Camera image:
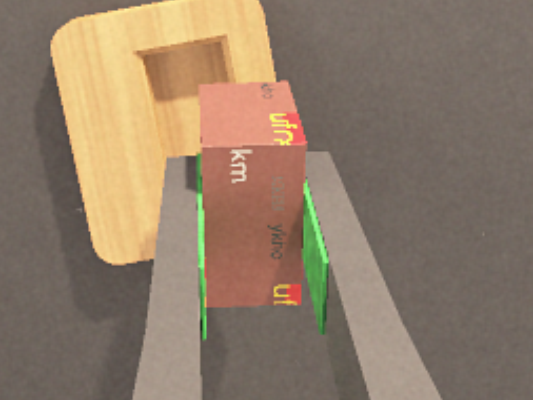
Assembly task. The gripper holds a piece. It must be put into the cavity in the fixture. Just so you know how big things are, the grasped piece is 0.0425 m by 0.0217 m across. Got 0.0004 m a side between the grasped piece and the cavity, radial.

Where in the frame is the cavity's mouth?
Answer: (195, 124)

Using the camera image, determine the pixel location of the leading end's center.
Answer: (243, 157)

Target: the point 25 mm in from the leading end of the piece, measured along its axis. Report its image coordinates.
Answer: (252, 221)

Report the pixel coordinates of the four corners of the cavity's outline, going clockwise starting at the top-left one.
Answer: (141, 57), (221, 42), (249, 191), (171, 205)

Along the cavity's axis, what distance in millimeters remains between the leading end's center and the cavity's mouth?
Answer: 17 mm

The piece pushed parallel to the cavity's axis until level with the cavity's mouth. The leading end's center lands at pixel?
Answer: (240, 135)

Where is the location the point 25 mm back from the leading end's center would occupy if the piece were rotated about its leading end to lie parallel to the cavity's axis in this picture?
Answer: (248, 198)

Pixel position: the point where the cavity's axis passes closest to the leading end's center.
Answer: (194, 145)

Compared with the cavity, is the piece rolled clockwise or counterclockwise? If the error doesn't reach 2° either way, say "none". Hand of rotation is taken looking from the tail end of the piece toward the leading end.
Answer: Clockwise

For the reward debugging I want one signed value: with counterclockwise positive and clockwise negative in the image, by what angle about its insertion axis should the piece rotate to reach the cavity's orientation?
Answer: 9°

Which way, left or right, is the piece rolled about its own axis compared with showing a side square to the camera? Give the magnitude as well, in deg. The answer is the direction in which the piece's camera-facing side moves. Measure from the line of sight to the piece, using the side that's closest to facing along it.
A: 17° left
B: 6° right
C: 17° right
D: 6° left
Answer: B

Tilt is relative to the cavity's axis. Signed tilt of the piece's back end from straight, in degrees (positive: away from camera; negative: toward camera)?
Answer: +13°

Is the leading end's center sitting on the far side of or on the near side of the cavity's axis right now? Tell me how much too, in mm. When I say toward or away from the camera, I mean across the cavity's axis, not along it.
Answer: Far side, 3 mm
